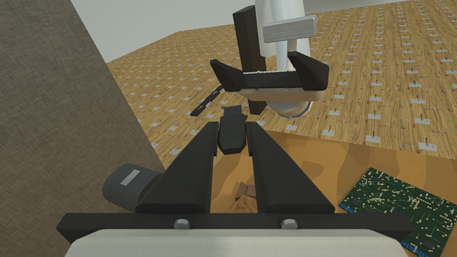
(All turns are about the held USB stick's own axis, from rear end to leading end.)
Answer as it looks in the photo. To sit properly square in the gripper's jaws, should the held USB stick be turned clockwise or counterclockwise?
clockwise
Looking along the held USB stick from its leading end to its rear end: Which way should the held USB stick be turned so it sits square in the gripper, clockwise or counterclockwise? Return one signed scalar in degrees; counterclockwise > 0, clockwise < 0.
+12
